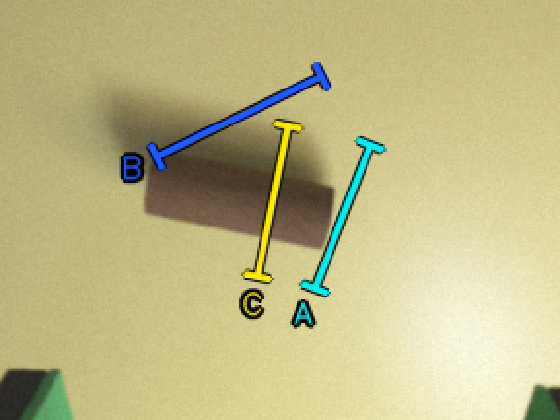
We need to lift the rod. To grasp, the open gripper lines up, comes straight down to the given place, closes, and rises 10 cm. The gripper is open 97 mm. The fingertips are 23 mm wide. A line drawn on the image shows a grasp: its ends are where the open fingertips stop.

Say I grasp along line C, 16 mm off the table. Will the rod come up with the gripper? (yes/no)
yes
